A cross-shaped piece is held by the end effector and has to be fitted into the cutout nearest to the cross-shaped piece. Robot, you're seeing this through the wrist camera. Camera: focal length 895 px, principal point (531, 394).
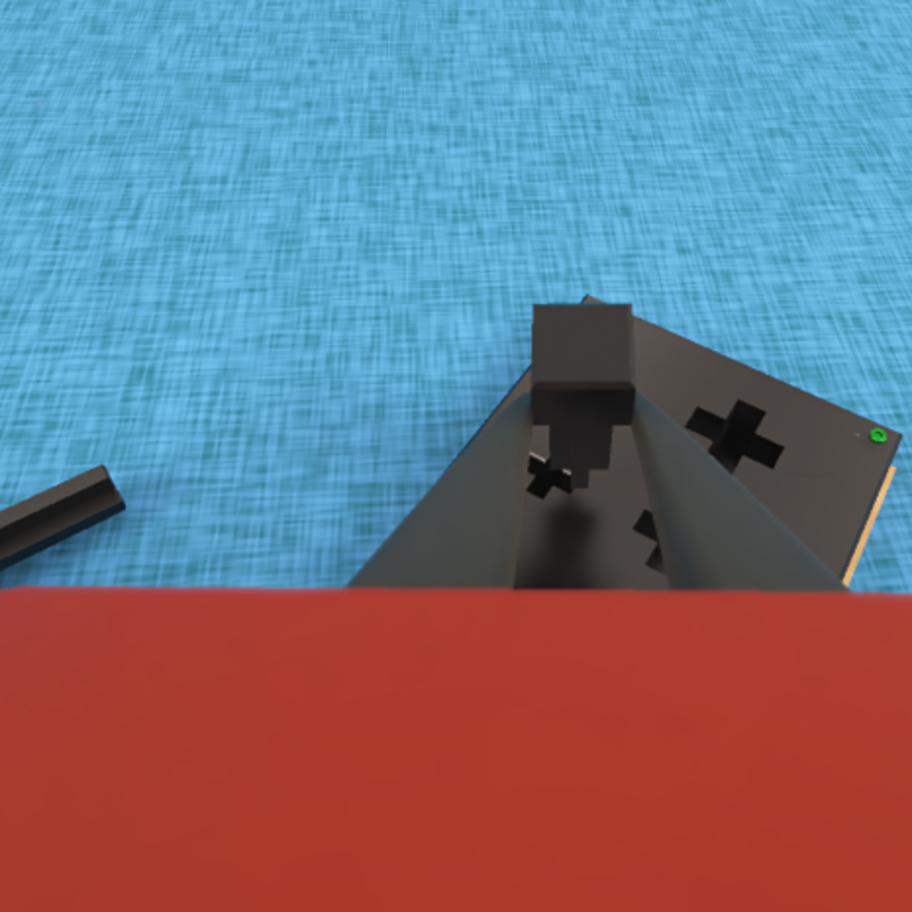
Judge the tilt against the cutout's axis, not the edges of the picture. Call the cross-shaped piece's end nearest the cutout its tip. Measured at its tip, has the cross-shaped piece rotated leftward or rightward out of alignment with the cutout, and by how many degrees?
Rightward, 3.0°
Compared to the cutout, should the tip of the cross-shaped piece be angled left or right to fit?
Left.
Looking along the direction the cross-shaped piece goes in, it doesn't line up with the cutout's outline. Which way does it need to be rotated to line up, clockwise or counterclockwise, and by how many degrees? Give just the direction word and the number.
clockwise 29.8
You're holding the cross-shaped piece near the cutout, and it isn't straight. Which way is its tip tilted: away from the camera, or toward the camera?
away
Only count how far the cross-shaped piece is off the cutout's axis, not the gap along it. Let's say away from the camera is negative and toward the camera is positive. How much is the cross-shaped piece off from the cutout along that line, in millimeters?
+3.5 mm
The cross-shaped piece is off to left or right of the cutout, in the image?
Right
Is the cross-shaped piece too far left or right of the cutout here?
right
